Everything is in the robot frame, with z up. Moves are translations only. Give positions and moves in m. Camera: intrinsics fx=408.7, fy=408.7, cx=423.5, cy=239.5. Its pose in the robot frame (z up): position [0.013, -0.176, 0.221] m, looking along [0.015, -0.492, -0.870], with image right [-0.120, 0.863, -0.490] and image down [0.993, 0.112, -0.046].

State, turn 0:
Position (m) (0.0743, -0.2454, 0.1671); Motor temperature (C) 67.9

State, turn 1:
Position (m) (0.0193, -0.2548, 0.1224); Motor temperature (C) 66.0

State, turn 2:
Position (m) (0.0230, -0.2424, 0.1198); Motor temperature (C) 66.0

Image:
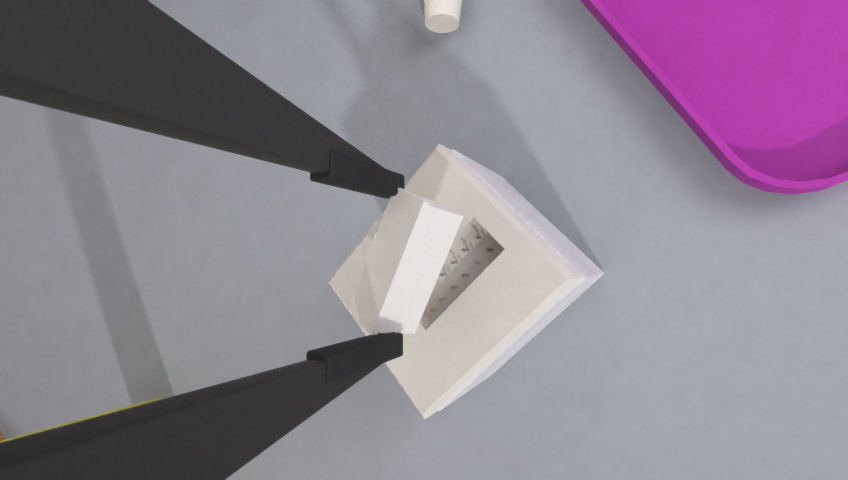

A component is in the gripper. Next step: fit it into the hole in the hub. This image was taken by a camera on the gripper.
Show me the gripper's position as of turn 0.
(0.0743, -0.2454, 0.1671)

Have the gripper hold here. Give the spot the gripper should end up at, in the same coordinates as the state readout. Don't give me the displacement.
(0.0230, -0.2424, 0.1198)
